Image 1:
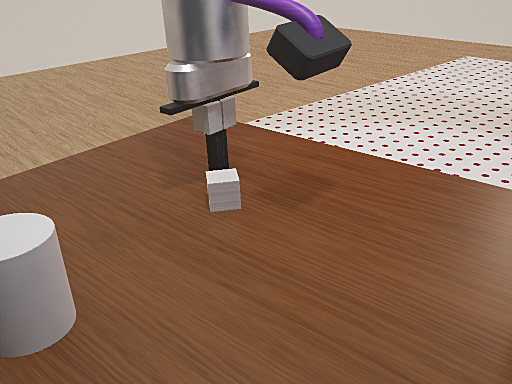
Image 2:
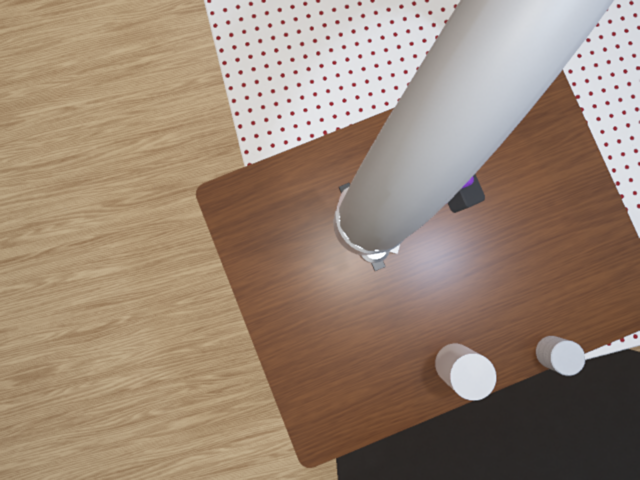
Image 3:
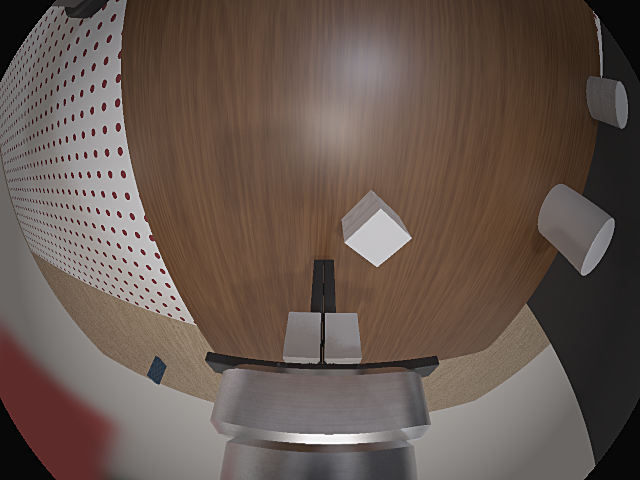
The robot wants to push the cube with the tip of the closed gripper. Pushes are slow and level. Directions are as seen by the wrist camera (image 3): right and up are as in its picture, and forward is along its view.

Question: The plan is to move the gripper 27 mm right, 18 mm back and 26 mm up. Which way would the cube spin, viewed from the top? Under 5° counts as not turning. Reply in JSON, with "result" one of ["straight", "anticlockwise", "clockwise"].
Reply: {"result": "straight"}
